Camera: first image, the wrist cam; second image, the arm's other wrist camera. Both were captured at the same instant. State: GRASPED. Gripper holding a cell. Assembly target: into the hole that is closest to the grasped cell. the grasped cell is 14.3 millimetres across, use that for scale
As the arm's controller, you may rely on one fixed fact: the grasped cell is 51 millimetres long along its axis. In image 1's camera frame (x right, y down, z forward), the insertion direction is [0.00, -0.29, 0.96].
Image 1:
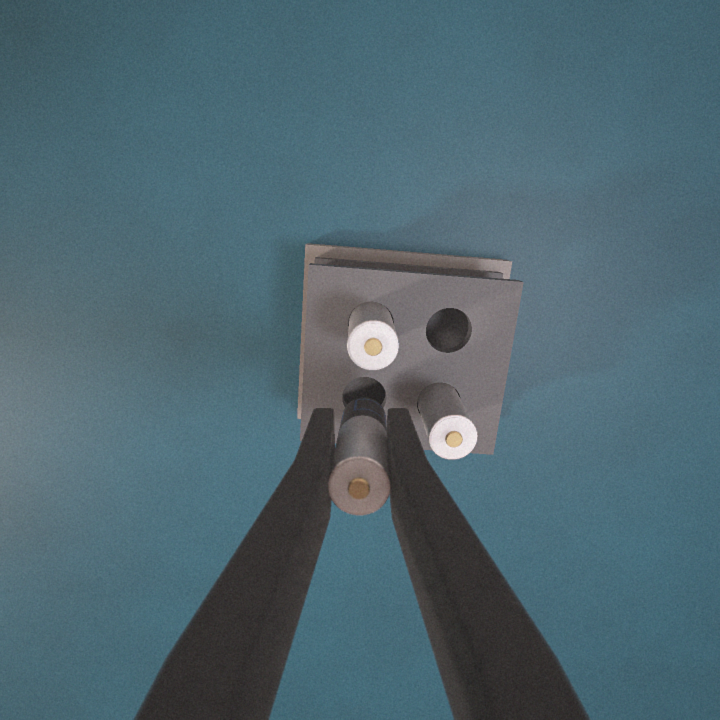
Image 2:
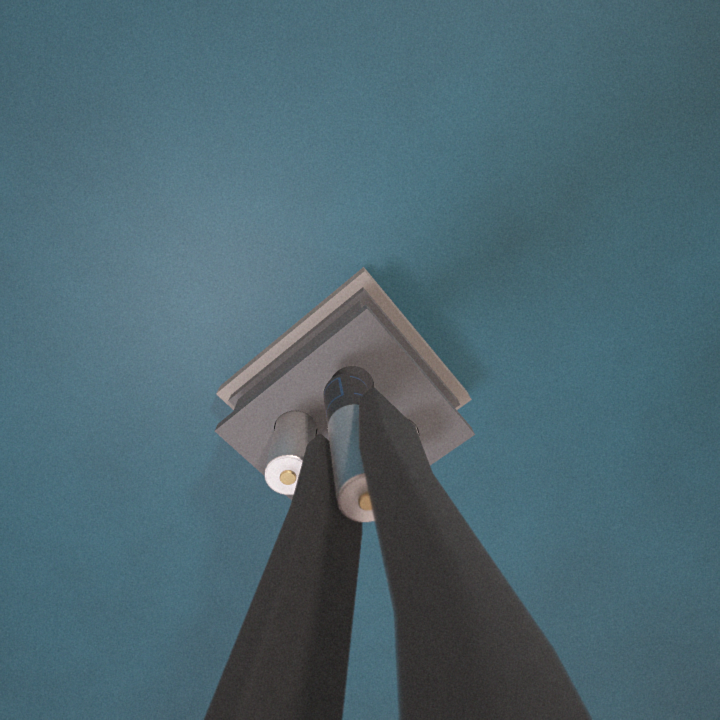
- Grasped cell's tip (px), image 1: (364, 418)
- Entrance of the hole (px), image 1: (364, 397)
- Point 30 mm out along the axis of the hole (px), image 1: (365, 436)
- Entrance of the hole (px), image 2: (351, 386)
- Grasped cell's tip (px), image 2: (345, 392)
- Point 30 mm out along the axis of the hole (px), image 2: (354, 432)
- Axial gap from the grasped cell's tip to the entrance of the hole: 10 mm
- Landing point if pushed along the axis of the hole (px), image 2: (345, 379)
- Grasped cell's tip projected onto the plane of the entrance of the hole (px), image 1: (363, 406)
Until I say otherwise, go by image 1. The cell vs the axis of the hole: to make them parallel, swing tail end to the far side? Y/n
Yes
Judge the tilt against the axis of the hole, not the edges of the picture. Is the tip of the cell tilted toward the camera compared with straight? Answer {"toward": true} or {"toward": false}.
{"toward": false}
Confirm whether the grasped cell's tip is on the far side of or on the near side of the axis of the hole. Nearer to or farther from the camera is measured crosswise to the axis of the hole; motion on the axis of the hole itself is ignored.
Far side
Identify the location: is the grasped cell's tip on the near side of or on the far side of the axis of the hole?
Far side
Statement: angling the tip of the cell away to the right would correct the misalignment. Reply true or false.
false
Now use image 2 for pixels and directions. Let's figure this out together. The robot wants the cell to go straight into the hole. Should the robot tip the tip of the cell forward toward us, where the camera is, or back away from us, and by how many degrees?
Back away from us, 3 degrees.
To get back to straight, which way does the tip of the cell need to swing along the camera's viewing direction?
Away from the camera
